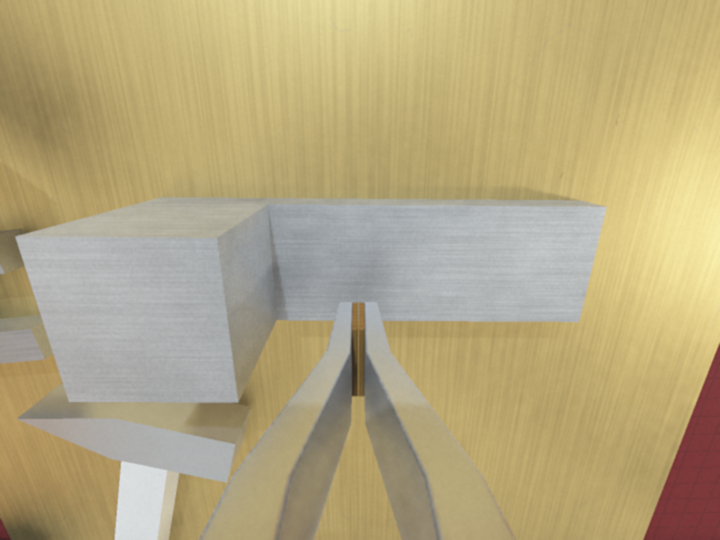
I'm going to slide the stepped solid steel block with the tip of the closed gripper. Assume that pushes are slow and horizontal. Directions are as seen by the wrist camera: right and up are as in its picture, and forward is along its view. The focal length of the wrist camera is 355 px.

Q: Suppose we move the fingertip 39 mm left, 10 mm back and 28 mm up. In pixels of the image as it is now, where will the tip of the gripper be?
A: [231, 248]

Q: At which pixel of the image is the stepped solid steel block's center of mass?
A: [295, 271]

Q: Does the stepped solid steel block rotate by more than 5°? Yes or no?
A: No

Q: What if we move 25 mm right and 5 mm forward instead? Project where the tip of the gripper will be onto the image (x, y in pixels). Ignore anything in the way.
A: [430, 331]

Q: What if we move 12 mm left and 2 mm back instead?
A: [321, 334]

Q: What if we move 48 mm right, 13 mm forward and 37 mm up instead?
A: [485, 228]

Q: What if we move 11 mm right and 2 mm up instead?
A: [391, 326]
